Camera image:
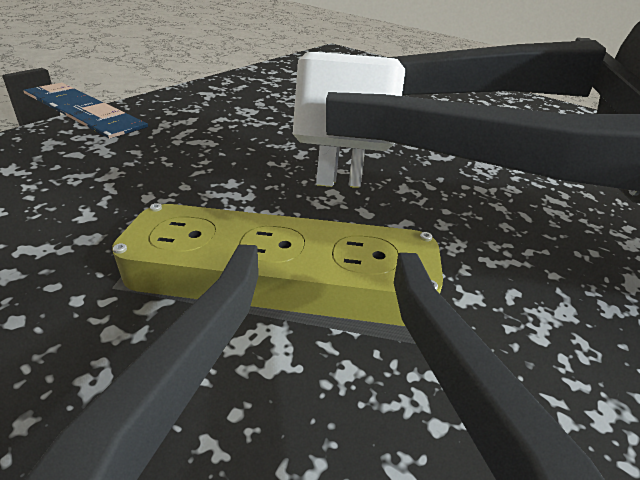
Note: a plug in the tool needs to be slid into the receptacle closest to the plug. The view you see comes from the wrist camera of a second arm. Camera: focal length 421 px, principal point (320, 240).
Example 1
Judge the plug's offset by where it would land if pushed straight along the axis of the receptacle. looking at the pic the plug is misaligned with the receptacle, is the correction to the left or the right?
to the right

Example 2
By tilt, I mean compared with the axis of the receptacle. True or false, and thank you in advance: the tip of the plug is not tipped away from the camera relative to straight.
True

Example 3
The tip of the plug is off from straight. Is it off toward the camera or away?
toward
